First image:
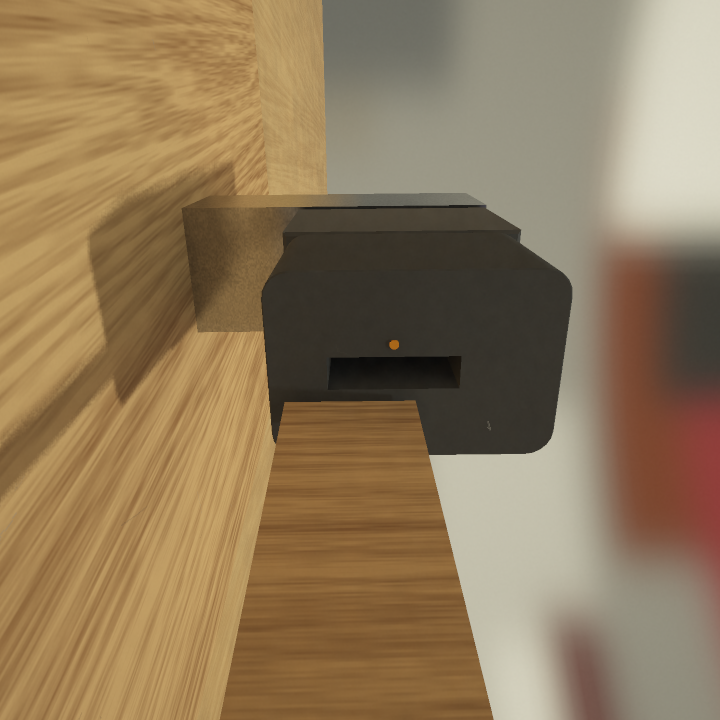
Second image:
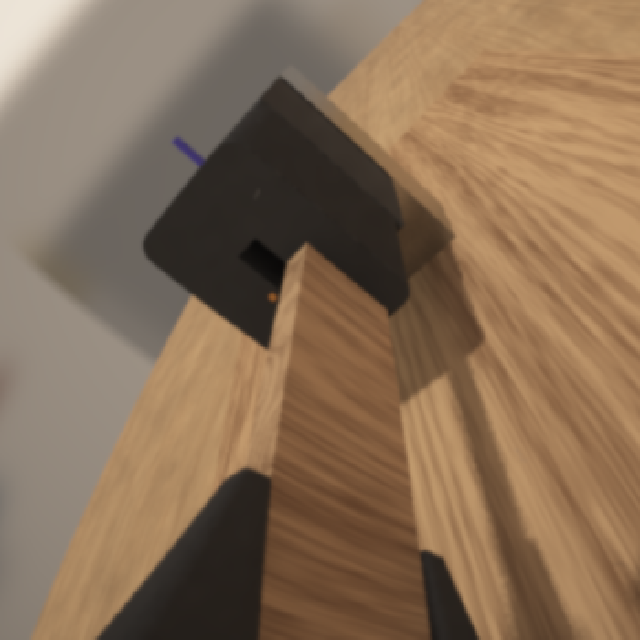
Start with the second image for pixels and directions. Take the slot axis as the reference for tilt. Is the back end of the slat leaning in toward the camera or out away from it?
toward
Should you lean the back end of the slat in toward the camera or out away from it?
away
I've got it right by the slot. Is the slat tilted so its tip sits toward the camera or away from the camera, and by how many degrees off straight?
Tip away from the camera, 2.1°
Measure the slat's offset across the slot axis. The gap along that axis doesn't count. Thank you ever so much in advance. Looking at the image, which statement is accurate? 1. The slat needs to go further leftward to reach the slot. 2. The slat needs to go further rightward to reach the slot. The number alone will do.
1
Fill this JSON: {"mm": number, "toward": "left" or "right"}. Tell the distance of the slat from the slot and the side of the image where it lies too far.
{"mm": 12.6, "toward": "right"}
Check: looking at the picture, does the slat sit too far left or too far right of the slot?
Too far right
